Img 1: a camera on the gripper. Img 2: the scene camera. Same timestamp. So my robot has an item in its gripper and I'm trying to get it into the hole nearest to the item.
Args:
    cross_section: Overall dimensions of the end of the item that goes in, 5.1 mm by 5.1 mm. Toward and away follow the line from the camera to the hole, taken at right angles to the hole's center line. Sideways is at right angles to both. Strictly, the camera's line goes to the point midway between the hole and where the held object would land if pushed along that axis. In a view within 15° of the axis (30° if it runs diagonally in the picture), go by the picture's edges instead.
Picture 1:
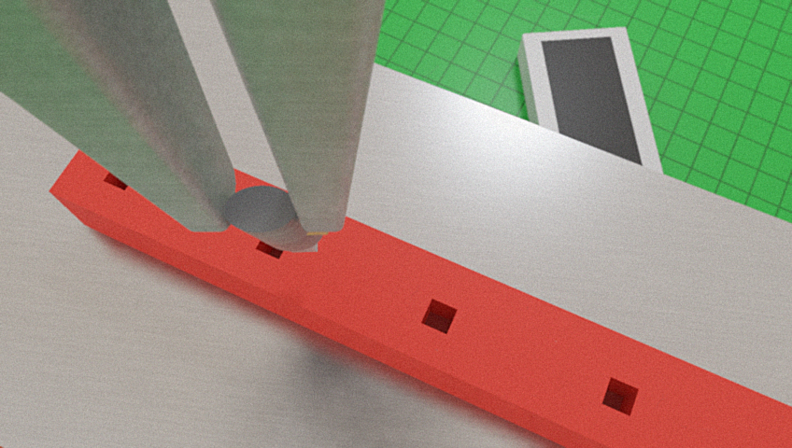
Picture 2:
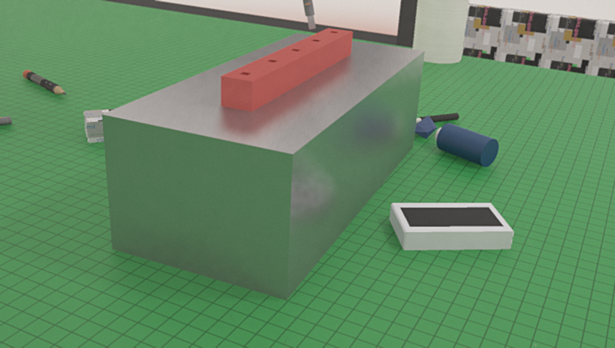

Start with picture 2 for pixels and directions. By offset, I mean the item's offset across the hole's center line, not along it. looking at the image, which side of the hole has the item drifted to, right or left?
left

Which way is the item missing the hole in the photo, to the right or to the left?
It's missing it to the left.

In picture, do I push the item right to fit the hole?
Yes

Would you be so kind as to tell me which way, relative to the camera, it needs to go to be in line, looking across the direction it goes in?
Away from the camera

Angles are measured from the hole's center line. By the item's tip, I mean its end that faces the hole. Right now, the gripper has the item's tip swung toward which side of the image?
Right

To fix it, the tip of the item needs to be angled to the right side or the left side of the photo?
It needs to be angled to the left side.

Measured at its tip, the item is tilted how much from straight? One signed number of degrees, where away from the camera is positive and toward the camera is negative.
-5°
